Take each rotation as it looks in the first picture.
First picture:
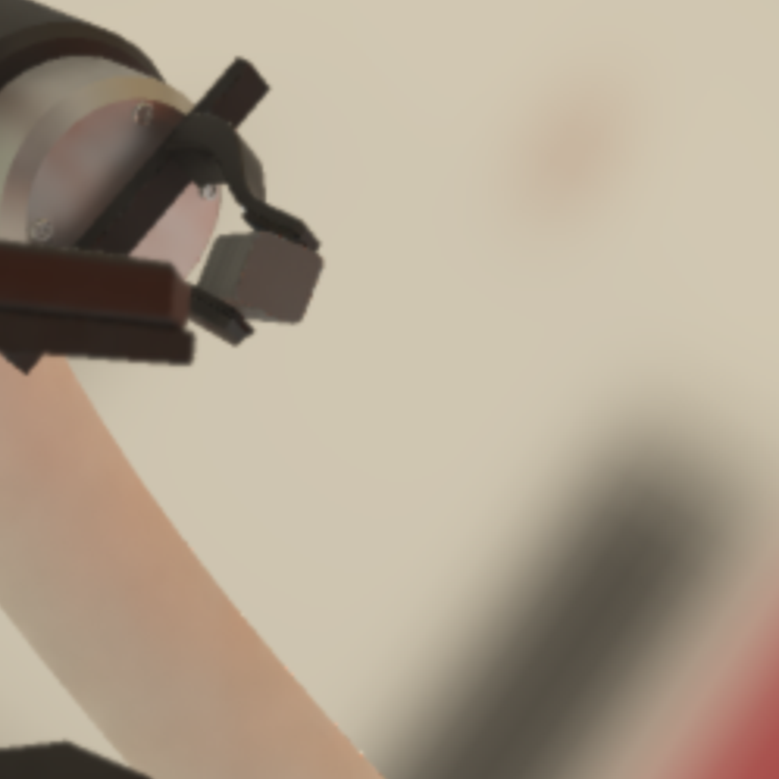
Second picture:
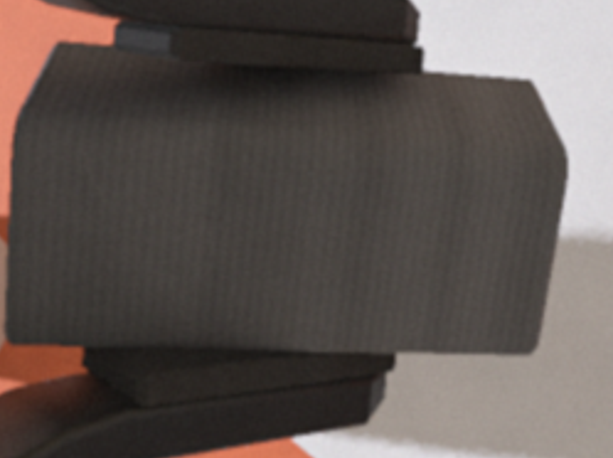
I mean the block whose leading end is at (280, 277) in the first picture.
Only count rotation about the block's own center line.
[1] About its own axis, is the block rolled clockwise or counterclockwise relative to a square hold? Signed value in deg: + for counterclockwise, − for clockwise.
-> +18
